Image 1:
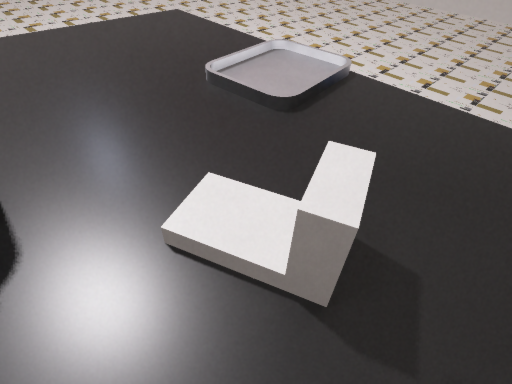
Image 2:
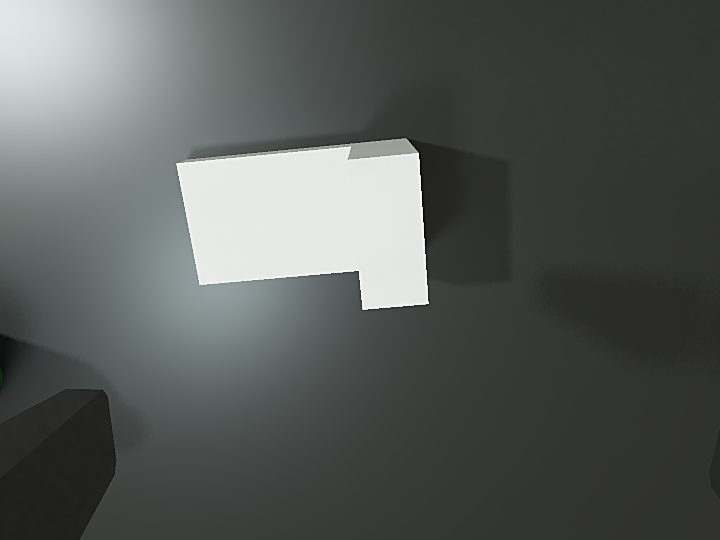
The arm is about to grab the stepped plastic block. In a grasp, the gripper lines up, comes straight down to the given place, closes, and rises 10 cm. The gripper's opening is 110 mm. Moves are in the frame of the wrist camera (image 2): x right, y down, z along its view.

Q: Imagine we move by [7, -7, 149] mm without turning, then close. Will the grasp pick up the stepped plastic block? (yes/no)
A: no
